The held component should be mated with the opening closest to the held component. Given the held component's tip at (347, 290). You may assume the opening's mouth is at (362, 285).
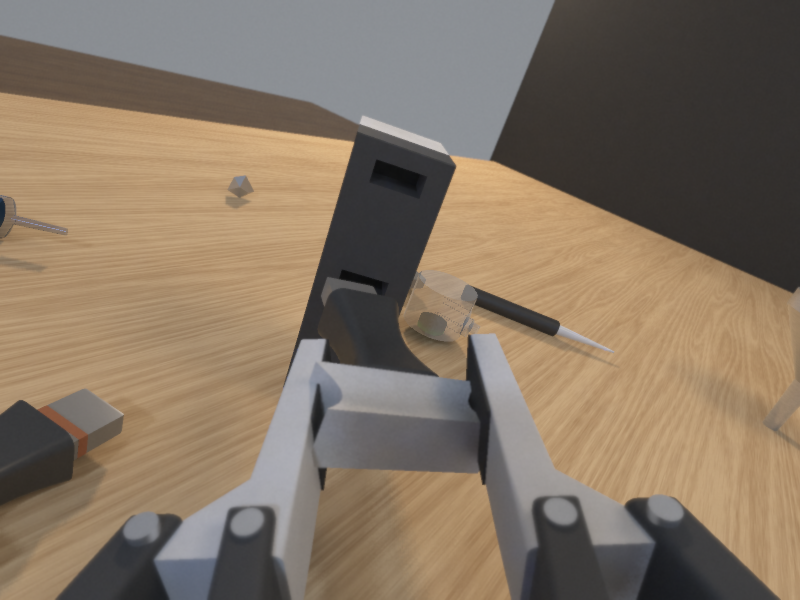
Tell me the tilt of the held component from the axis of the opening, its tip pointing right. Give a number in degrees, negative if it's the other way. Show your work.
Tip at (347, 290)
50 mm back along its center line: (389, 392)
If it were straight, that would be at (333, 384)
The difference has a component of 57.2 px right
At about 4.4 px/mm, that's 57.2 / 4.4 = 13.0 mm
Its back end leans asin(13.0 / 50) = 15° that way, so its tip points left
Answer: -15
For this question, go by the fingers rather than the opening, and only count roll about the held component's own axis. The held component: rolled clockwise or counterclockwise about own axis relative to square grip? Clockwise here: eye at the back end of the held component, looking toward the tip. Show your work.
Across its tip, its midline runs from (324, 285) to (368, 294)
Square in the fingers, that would run from (323, 294) to (369, 286)
So it's rolled about 23° clockwise
Answer: clockwise
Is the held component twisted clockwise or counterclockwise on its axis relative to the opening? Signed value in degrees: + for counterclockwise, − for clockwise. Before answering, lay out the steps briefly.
Across its tip, its midline runs from (324, 285) to (368, 294)
Matched to the opening, that would run from (324, 286) to (368, 293)
So it's rolled about 2° clockwise
Answer: -2
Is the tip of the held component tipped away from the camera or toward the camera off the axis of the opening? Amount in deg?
toward, 3 degrees
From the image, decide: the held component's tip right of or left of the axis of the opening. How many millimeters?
left, 4.7 mm
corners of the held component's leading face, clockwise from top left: (327, 276), (371, 286), (365, 302), (321, 294)
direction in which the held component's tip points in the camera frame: [-0.28, -0.49, 0.82]
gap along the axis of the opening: 6.6 mm
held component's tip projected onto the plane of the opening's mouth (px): (348, 281)
